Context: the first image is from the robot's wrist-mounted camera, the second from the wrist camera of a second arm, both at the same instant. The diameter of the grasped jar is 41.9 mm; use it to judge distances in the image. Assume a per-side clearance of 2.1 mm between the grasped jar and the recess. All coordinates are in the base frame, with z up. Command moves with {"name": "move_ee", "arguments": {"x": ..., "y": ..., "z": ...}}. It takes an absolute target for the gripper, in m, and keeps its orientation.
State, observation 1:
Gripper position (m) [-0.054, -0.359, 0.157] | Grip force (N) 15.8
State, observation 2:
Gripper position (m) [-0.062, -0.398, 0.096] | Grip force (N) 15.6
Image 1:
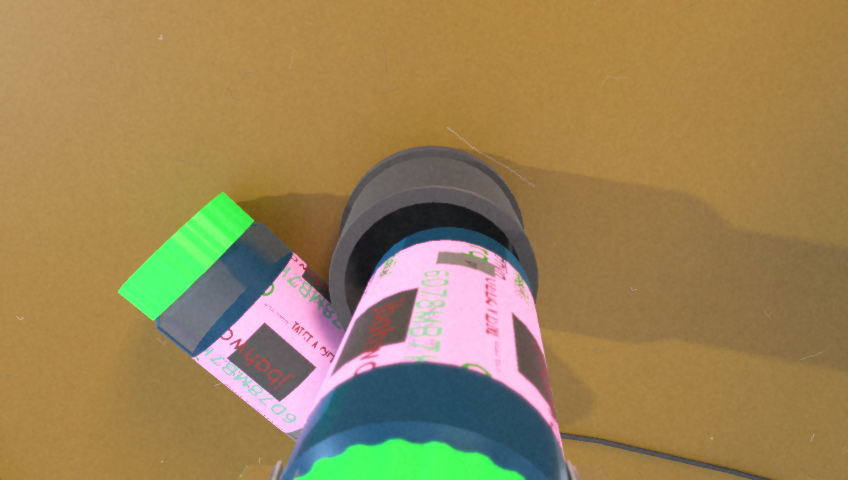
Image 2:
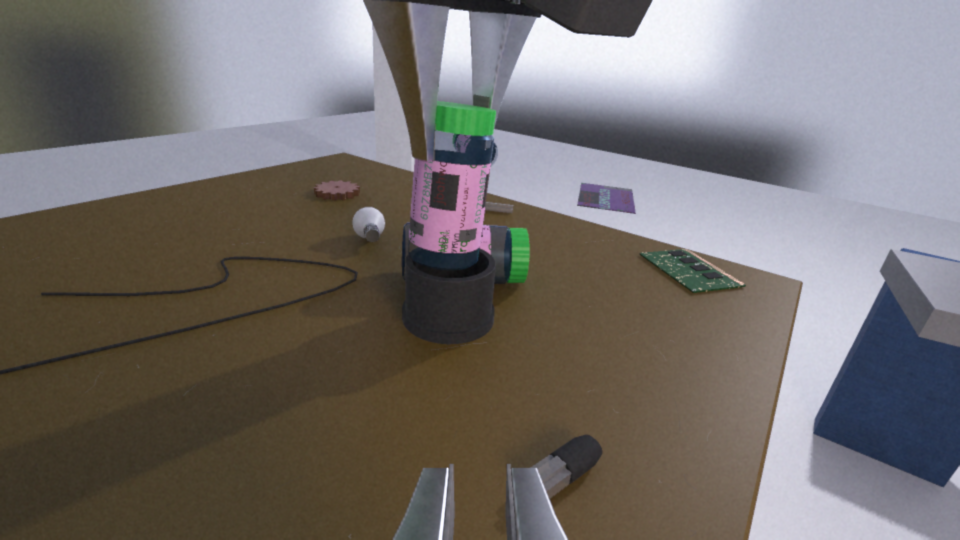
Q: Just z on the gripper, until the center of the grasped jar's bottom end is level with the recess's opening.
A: {"name": "move_ee", "arguments": {"x": -0.062, "y": -0.398, "z": 0.094}}
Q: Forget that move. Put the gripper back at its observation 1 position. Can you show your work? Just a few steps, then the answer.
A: Now at [-0.062, -0.398, 0.096]
Move by [0.008, 0.039, 0.061]
x: -0.062 + 0.008 = -0.054
y: -0.398 + 0.039 = -0.359
z: 0.096 + 0.061 = 0.157
Answer: {"name": "move_ee", "arguments": {"x": -0.054, "y": -0.359, "z": 0.157}}
